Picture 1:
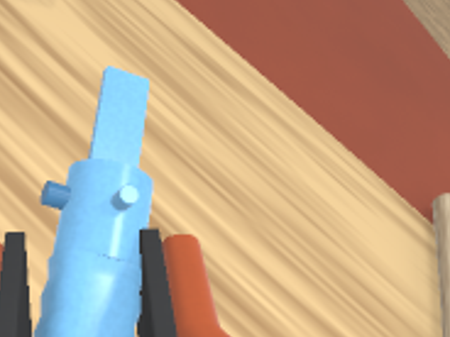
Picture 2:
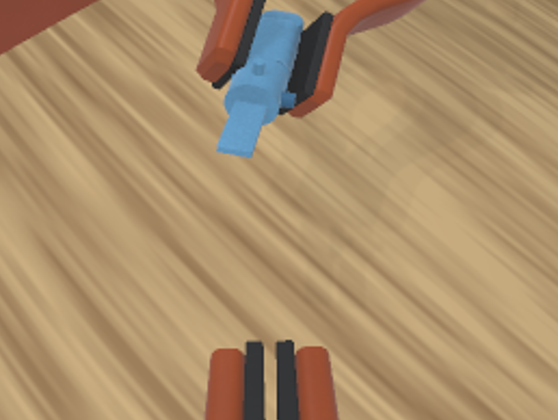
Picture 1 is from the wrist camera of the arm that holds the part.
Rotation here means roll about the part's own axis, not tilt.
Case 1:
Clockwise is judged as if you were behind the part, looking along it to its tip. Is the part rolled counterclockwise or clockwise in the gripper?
Clockwise
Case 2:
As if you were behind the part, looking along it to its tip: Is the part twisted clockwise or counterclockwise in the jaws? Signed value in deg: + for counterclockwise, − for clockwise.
-22
